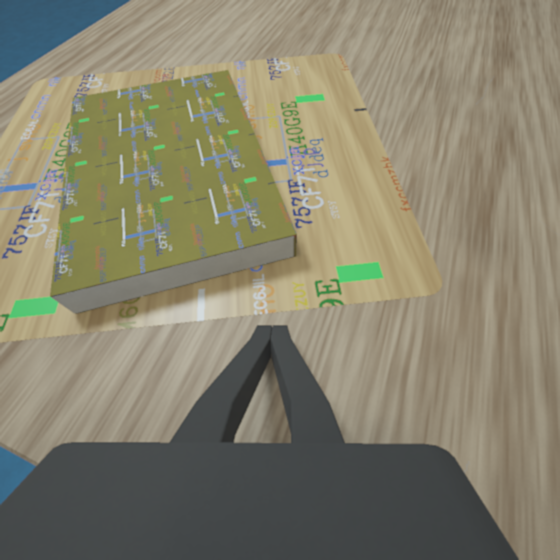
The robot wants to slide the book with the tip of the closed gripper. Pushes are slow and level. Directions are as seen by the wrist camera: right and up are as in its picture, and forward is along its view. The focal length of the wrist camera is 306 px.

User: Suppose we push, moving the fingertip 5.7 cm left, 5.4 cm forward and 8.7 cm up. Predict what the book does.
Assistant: It slides along with almost no turn.

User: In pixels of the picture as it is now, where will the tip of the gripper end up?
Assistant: [197, 204]
